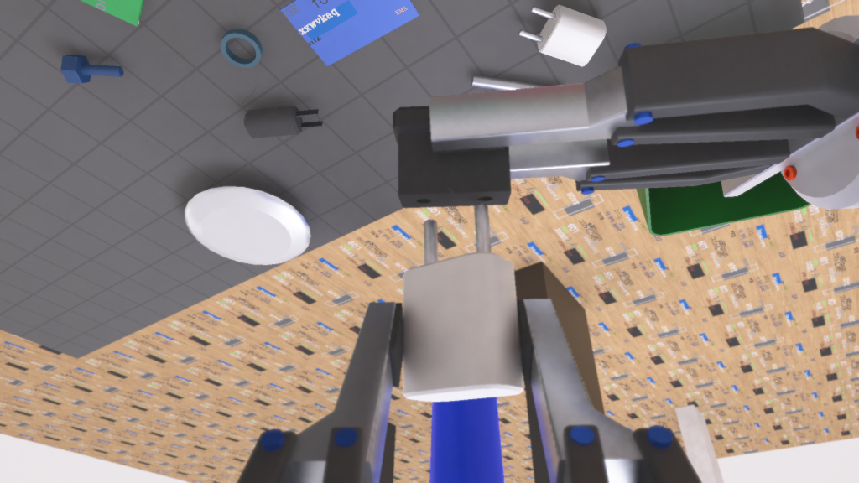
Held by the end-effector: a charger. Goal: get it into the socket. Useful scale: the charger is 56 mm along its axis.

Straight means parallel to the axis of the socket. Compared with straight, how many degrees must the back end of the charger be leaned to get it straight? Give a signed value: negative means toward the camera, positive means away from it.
+10.1°
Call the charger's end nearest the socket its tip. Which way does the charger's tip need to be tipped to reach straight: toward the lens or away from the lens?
Toward the lens, by 10.1°.
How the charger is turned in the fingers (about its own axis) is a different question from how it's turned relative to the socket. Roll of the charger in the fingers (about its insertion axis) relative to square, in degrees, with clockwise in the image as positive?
-31.5°
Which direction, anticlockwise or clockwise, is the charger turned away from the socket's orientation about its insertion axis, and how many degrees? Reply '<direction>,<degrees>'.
anticlockwise,31.5
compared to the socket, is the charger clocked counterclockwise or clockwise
counterclockwise
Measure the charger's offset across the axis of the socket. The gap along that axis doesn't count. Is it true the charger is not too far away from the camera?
No
